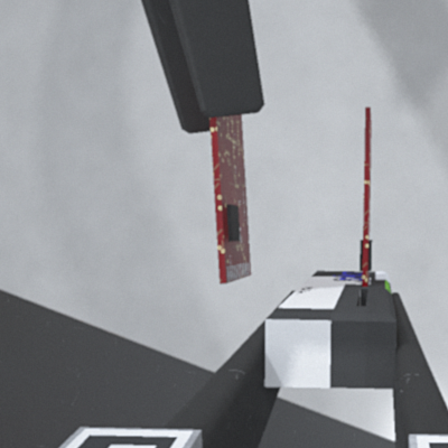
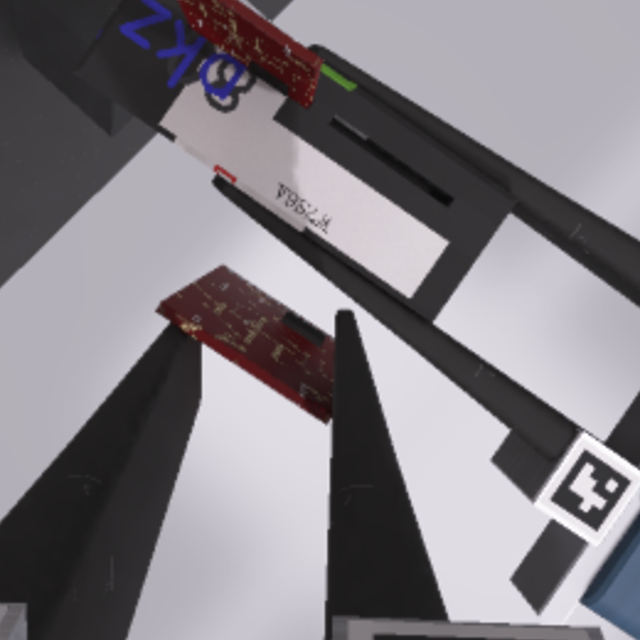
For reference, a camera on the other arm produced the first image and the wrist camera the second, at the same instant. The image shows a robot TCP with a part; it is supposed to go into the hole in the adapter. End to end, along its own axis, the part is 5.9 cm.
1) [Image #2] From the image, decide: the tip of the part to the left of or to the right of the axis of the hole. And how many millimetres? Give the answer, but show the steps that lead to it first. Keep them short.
Tip at (281, 307), hole at (391, 161)
Gap along the axis ≈ 3.6 mm
Pushed straight in, it lands at (281, 305)
Its miss has a component of 110.7 px left
Scale that way ≈ 5.46 px/mm
Offset = 110.7 / 5.46 = 20.3 mm
Answer: 20.3 mm left

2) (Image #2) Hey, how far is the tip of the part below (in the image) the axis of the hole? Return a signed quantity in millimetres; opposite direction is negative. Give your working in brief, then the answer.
Tip at (281, 307), hole at (391, 161)
Gap along the axis ≈ 3.6 mm
Pushed straight in, it lands at (281, 305)
Its miss has a component of 144.3 px toward the bottom of the picture
Scale that way ≈ 5.46 px/mm
Offset = 144.3 / 5.46 = 26.4 mm
Answer: 26.4

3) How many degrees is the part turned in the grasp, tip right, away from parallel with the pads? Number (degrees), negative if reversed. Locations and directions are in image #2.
1

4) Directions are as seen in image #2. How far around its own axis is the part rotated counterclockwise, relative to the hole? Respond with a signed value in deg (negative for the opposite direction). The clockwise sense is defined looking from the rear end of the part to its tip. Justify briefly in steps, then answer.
Across its tip, its midline runs from (220, 267) to (342, 347)
Matched to the hole, that would run from (221, 265) to (340, 349)
So it's rolled about 2° counterclockwise
Answer: 2

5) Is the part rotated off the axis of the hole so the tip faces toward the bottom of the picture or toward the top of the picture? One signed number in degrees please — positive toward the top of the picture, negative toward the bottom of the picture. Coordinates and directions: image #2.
2

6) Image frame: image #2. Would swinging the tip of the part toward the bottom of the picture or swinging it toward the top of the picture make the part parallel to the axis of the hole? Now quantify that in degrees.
2° down

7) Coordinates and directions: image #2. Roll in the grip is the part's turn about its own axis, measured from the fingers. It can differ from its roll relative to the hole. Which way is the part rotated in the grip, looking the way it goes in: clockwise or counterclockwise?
clockwise
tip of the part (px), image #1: (237, 279)
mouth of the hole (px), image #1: (362, 296)
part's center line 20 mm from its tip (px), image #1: (232, 203)
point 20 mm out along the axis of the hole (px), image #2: (404, 155)
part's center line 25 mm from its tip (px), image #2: (268, 326)
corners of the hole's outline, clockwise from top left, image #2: (335, 114), (455, 198), (448, 208), (328, 124)
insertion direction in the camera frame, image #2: [-0.02, -0.01, 1.00]
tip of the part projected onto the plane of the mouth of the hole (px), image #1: (237, 293)

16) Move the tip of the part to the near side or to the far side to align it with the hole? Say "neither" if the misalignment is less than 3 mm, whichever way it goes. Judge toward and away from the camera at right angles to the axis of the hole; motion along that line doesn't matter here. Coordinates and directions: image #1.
near side

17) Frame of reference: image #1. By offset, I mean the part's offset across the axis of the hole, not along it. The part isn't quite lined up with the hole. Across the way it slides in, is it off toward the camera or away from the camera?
away
